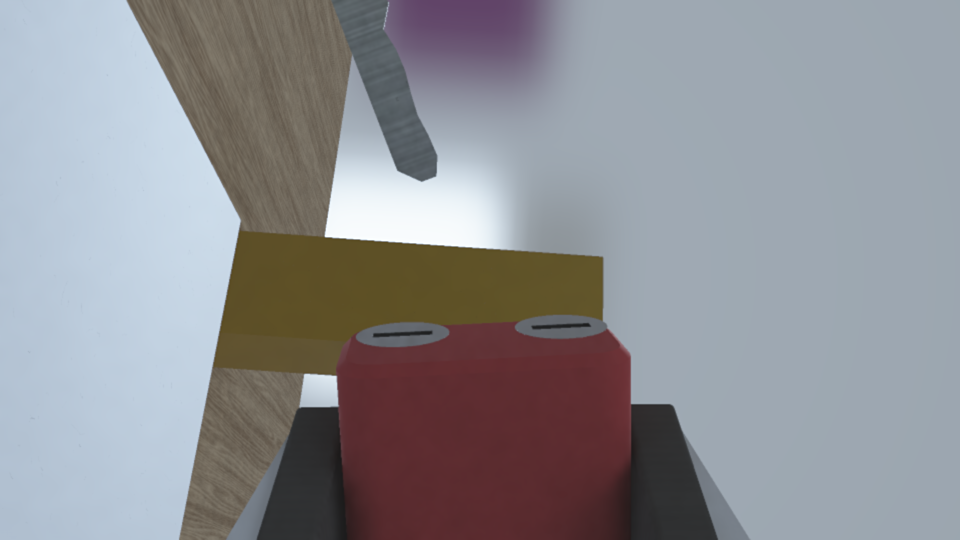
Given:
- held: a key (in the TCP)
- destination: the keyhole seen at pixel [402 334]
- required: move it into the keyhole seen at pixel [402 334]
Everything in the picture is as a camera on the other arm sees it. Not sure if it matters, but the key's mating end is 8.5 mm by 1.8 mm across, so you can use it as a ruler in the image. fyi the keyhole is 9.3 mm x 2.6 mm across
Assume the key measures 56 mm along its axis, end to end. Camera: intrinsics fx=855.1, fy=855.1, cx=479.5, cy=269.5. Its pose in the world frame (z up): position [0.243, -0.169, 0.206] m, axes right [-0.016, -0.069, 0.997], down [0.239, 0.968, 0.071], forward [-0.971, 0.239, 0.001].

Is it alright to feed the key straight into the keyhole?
No. Swing the key's tail end 18 deg to the right, pivoting on its tip. Shift the key 5.3 mm to the left and 8.1 mm nearer to the camera. Then slide it straight in.
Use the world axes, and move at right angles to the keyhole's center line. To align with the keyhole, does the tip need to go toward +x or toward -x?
+x
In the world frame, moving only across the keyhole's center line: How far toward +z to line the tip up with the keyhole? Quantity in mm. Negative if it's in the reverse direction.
-4.5
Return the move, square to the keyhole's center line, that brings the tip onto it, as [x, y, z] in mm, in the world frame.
[8.6, 0.0, -4.5]
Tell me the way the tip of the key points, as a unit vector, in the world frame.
[0.03, 0.91, 0.41]
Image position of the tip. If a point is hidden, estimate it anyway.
[428, 178]
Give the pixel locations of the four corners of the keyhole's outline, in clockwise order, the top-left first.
[373, 333], [432, 330], [432, 334], [372, 337]
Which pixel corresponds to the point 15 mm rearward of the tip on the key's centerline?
[394, 89]
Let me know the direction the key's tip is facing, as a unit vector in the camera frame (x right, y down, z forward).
[0.35, 0.92, 0.19]
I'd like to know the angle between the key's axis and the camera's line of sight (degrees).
86
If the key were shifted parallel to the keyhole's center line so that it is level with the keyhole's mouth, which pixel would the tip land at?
[435, 319]
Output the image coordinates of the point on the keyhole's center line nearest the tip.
[395, 184]
